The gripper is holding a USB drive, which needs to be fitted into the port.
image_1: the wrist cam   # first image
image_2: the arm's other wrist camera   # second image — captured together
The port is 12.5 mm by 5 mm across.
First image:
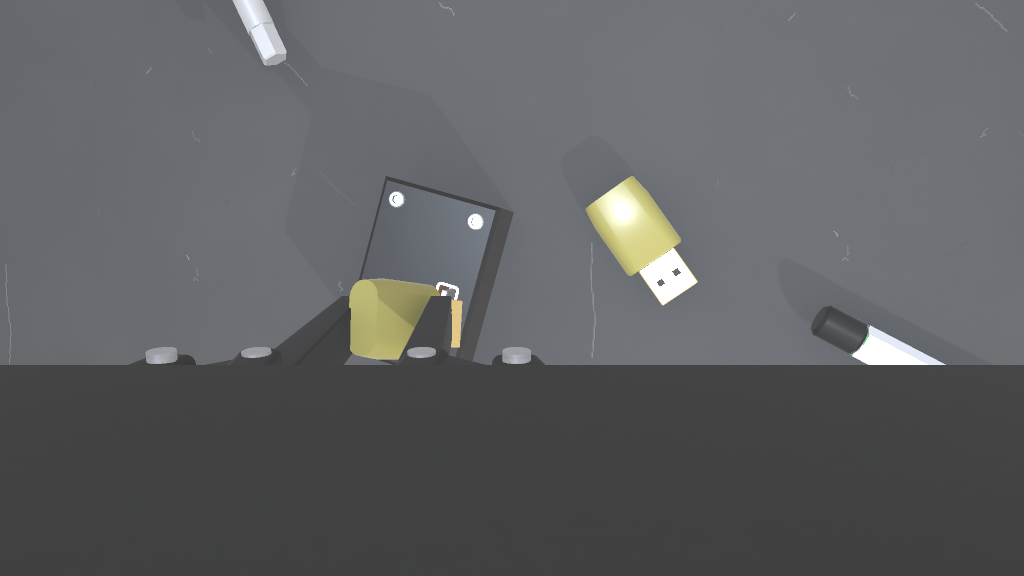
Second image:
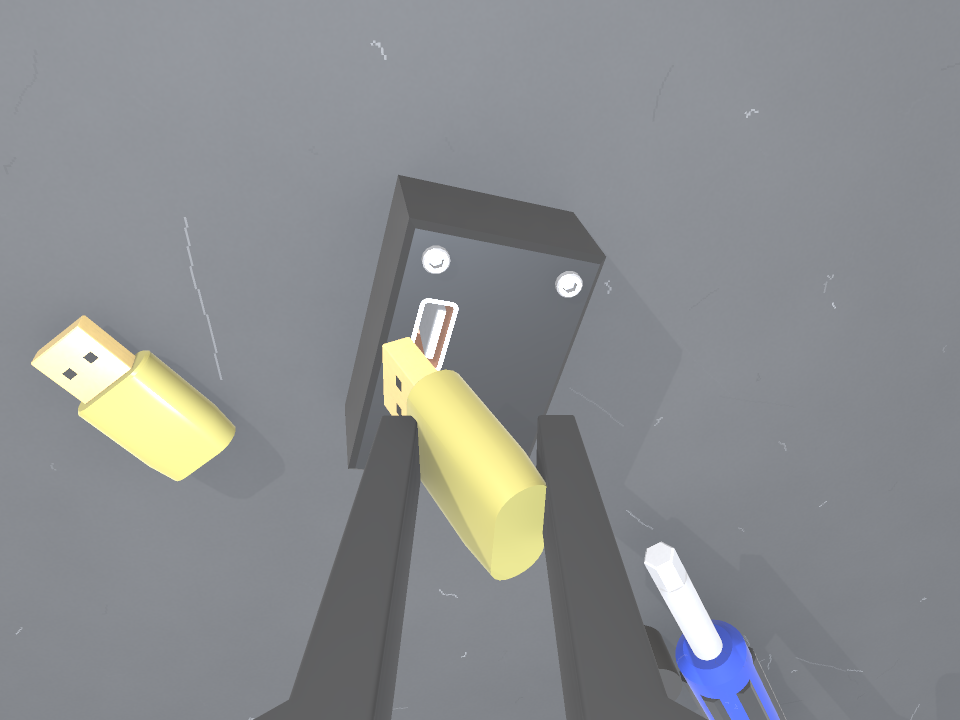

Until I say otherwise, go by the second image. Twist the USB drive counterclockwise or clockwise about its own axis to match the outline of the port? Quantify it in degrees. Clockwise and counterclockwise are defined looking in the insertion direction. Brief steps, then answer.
Across its tip, its midline runs from (382, 375) to (409, 366)
Matched to the port, that would run from (382, 372) to (408, 369)
So it's rolled about 15° counterclockwise
Answer: 15° clockwise

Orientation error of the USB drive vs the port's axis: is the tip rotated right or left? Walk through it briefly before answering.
Tip at (396, 370)
30 mm back along its center line: (498, 504)
If it were straight, that would be at (416, 505)
The difference has a component of 80.5 px right
At about 8.12 px/mm, that's 80.5 / 8.12 = 9.9 mm
Its tail end leans asin(9.9 / 30) = 19° that way, so its tip points left
Answer: Left

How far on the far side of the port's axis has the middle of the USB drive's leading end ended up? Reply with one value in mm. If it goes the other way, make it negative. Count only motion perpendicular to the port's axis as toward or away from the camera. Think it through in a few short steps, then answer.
The second image: tip at (396, 370), port at (431, 336)
The first image: tip at (454, 323), port at (442, 308)
Let g be the gap along the axis, d the offset away from the second image's camera, and s the offset to the right in the second image
s ≈ -6.6 mm
In the second image it looks 3.9 mm out along the axis: 0.52 g + 0.86 d + 0.04 s = 3.9
In the first image it looks 4.6 mm across the axis (down is positive): -0.99 d - 0.14 s = 4.6
Solving: g = 14.1 mm, d = -3.7 mm
Answer: -3.7

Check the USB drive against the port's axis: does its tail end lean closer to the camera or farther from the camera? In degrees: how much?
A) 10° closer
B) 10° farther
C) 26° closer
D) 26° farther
B

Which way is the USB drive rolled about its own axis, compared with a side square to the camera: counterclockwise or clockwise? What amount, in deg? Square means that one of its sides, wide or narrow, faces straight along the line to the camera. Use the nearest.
27° clockwise
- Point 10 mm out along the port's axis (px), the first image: (432, 311)
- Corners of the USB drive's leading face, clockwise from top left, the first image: (448, 300), (462, 300), (460, 347), (445, 346)
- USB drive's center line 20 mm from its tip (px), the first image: (406, 320)
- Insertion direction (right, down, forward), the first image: [0.17, -0.04, 0.98]
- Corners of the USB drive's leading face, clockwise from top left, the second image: (381, 343), (409, 335), (409, 396), (383, 404)
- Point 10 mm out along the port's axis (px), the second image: (438, 367)
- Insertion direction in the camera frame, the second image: [-0.18, -0.52, 0.84]
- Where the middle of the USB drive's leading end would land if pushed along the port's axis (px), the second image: (388, 325)
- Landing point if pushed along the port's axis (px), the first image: (467, 319)

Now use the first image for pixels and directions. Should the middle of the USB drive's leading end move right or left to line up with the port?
Left

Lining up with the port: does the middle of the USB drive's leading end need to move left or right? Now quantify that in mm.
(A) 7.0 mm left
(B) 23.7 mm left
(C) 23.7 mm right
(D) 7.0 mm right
A

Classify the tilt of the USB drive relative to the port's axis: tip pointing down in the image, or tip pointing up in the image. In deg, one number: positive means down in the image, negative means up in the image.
7

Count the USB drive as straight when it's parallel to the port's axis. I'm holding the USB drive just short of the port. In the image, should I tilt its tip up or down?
Up
